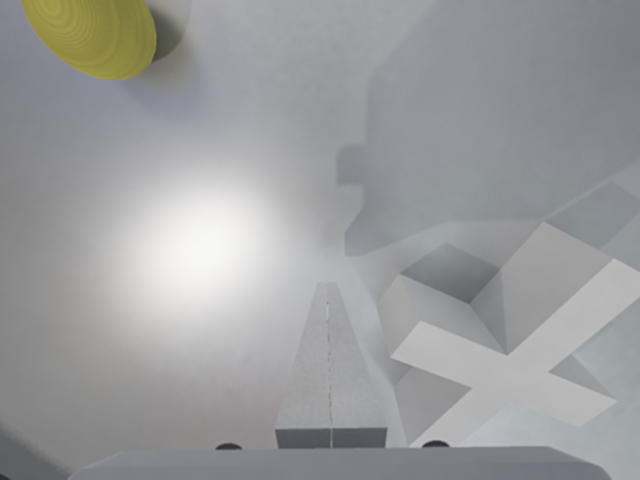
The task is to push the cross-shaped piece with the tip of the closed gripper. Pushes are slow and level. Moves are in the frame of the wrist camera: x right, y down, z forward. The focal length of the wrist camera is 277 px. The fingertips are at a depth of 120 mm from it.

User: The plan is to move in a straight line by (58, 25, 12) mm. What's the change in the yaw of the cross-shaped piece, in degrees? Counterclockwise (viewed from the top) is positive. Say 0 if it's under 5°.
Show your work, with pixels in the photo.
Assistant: The push goes from (327, 293) to (448, 341).
In the photo, it goes mostly right.
The center of mass is at (488, 350). Projected to the push's height, it's at (494, 358).
The push's line passes through the center of mass.
Pushing right, through the center of mass, slides it with almost no turn.
Answer: 0
